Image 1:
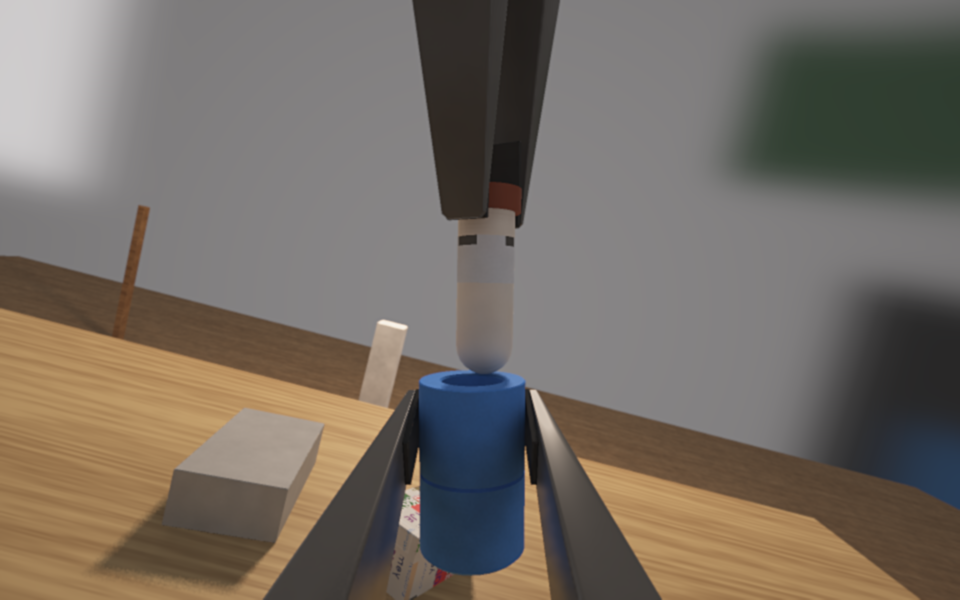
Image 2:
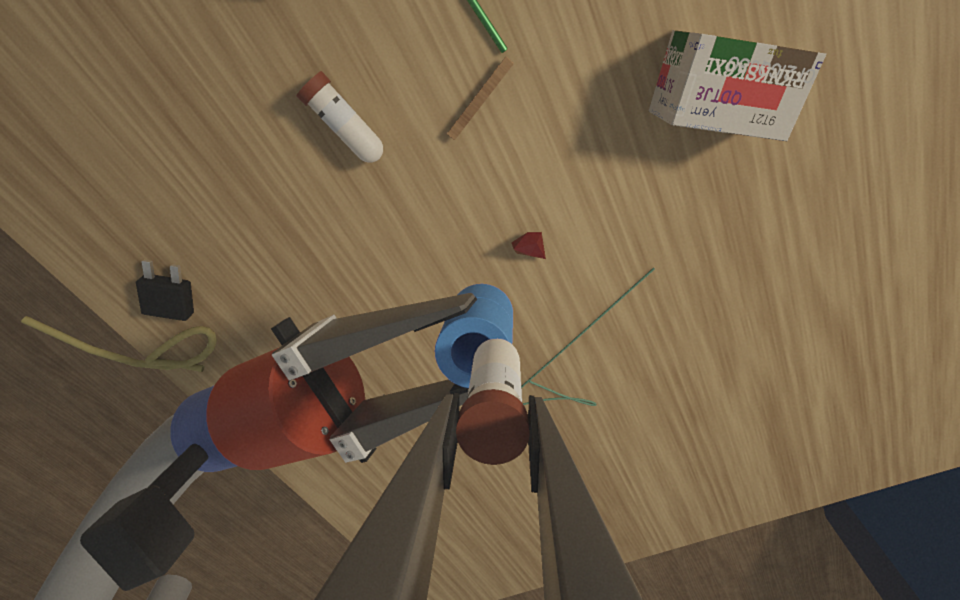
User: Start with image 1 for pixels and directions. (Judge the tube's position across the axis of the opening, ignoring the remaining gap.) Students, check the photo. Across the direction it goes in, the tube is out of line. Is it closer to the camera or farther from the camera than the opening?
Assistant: Farther
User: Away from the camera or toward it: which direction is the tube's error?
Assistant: Away from the camera.
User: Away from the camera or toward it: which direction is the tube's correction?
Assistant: Toward the camera.
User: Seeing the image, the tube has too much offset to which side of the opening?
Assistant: The right
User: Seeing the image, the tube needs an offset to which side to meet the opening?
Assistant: The left
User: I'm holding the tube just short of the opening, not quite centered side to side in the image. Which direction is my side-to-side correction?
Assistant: Leftward.
